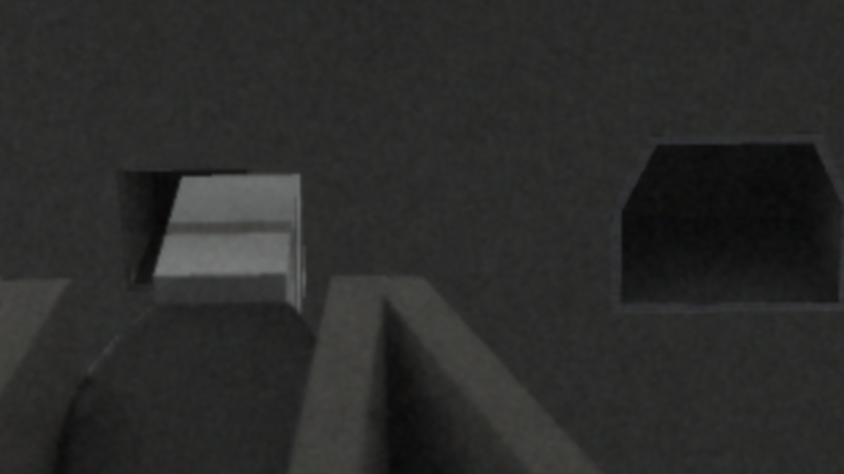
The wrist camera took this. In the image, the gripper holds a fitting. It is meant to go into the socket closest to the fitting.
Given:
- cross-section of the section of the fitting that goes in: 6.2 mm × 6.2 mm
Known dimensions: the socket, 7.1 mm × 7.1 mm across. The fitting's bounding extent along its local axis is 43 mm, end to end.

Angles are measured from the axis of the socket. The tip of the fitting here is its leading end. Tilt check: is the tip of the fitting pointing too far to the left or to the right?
left
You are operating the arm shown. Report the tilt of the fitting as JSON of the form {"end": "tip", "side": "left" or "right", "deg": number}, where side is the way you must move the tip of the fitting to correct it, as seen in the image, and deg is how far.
{"end": "tip", "side": "right", "deg": 1.6}
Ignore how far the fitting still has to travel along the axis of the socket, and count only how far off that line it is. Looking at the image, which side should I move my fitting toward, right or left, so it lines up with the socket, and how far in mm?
Left, 3.0 mm
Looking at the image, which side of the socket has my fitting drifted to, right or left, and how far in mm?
Right, 3.0 mm
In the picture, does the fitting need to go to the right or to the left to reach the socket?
It needs to go to the left.
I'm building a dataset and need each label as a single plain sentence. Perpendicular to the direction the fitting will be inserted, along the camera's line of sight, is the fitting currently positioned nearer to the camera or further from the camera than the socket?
It is positioned nearer to the camera.
